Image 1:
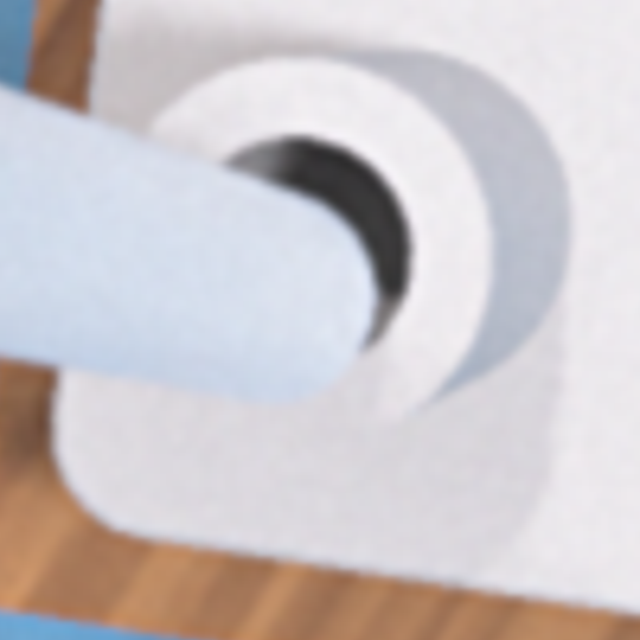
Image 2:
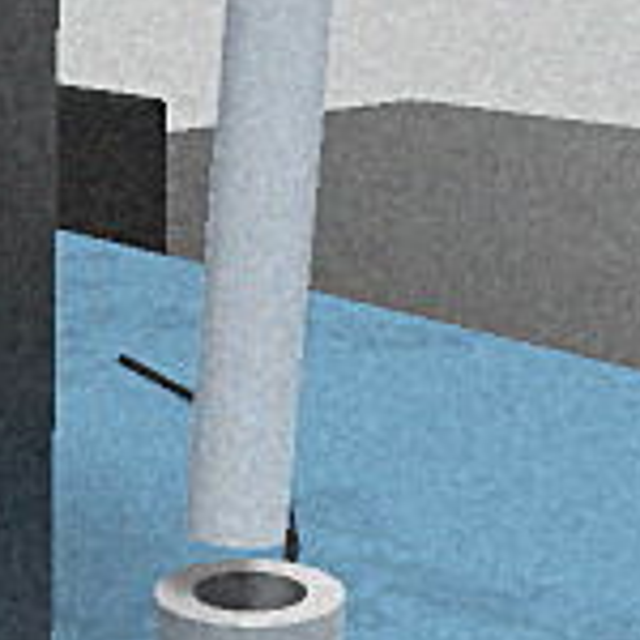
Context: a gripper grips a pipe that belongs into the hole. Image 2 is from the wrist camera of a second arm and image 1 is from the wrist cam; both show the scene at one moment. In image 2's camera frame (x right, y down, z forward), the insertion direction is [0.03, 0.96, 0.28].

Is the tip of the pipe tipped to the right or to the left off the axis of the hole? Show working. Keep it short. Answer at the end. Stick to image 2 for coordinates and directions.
Tip at (234, 535)
30 mm back along its center line: (262, 204)
If it were straight, that would be at (234, 208)
The difference has a component of 27.8 px to the right
At about 11.52 px/mm, that's 27.8 / 11.52 = 2.4 mm
Its rear end leans asin(2.4 / 30) = 5° that way, so its tip points to the left
Answer: left
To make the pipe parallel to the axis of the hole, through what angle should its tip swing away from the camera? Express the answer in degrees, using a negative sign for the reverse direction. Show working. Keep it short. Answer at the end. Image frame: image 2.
If it were straight, the pipe would be seen about 71° from end-on
It's seen about 77° from end-on
Its rear end leans 77 - 71 = 6° further from the camera, so its tip points nearer to the camera
Answer: 6
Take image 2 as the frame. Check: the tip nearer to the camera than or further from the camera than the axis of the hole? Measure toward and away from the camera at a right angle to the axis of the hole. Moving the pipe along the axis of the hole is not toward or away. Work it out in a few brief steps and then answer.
Tip at (234, 535), hole at (249, 591)
Gap along the axis ≈ 5.7 mm
Pushed straight in, it lands at (234, 594)
Its miss has a component of 3.4 px nearer to the camera
Scale that way ≈ 3.93 px/mm
Offset = 3.4 / 3.93 = 0.9 mm
Answer: nearer
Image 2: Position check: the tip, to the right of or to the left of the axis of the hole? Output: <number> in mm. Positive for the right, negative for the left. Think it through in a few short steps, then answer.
Tip at (234, 535), hole at (249, 591)
Gap along the axis ≈ 5.7 mm
Pushed straight in, it lands at (234, 594)
Its miss has a component of 15.0 px to the left
Scale that way ≈ 10.99 px/mm
Offset = 15.0 / 10.99 = 1.4 mm
Answer: -1.4
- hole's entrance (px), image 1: (296, 253)
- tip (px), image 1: (268, 298)
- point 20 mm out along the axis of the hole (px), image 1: (202, 282)
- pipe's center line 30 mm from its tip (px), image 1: (79, 245)
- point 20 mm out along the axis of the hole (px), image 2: (250, 380)
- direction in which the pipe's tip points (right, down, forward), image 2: [-0.06, 0.98, 0.17]
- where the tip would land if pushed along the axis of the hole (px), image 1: (293, 289)
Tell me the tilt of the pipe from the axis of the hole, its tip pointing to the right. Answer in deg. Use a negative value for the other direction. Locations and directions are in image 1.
3
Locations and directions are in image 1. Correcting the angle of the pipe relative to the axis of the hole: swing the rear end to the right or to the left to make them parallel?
right
